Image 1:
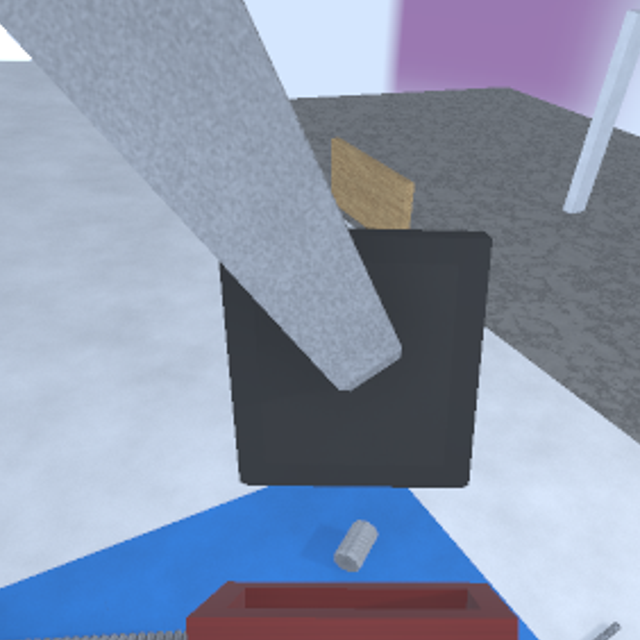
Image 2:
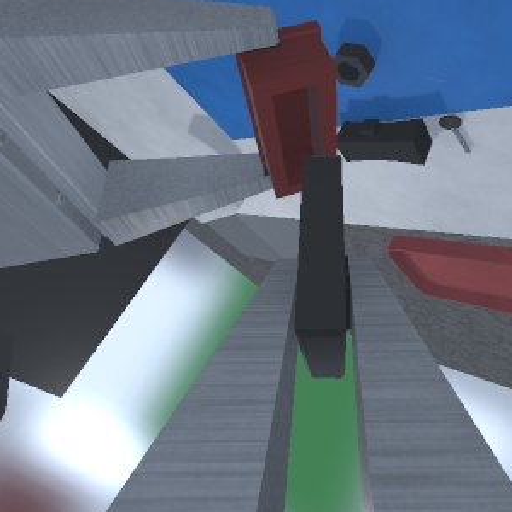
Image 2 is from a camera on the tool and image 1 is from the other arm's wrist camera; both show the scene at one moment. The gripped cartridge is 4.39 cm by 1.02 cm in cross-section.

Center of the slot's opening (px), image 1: [355, 597]
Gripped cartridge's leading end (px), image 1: [355, 479]
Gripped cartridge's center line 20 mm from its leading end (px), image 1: [355, 379]
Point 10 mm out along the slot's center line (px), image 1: [356, 549]
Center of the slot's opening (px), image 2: [302, 141]
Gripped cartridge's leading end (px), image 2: [324, 197]
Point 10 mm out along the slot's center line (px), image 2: [310, 163]
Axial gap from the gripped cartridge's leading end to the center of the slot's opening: 24 mm
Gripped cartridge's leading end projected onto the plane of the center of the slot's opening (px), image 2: [302, 141]
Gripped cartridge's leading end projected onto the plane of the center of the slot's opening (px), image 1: [354, 597]
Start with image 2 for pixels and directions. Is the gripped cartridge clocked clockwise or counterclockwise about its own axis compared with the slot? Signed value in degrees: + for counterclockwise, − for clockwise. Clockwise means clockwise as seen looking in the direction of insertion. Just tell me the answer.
0
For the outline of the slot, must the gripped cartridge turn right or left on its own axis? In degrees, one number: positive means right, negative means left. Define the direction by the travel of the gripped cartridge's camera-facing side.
0
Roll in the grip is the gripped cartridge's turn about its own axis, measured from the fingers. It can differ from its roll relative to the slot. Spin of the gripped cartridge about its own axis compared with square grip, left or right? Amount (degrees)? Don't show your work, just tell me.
0°
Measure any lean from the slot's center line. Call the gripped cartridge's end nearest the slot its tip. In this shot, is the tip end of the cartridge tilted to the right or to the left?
It's tilted to the right.
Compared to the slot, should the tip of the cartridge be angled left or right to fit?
Left.
